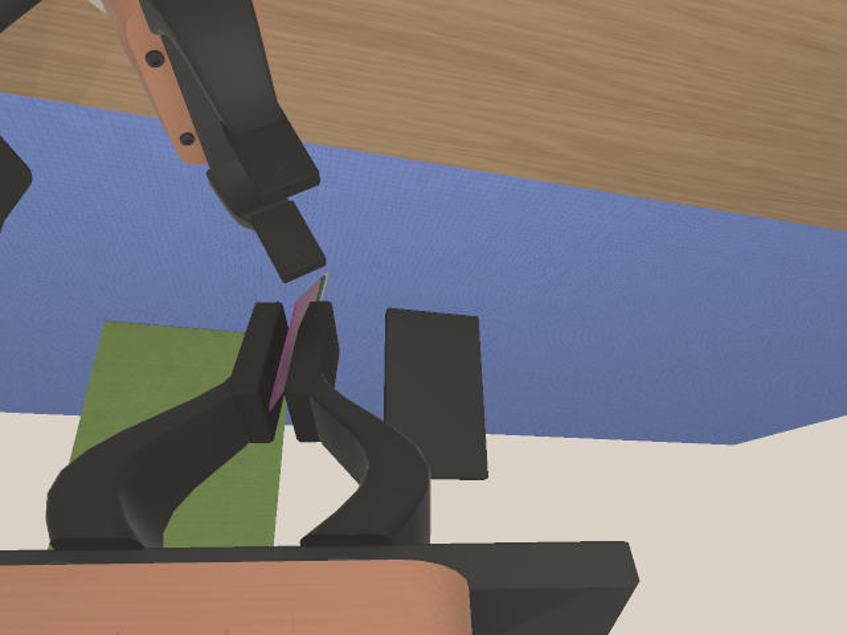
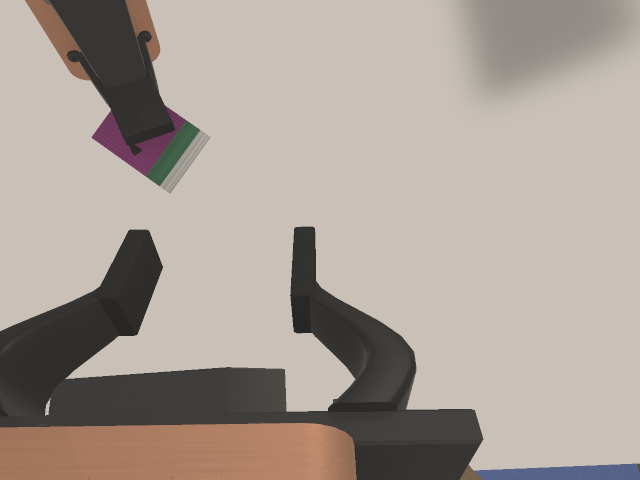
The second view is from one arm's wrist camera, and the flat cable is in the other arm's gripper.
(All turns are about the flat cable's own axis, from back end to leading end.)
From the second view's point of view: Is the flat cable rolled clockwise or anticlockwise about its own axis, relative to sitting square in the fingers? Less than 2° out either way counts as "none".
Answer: anticlockwise
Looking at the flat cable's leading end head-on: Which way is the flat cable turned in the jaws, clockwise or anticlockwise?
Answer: anticlockwise
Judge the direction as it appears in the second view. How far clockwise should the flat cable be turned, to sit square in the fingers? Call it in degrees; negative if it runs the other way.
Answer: 18
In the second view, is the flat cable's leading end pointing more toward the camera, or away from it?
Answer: toward
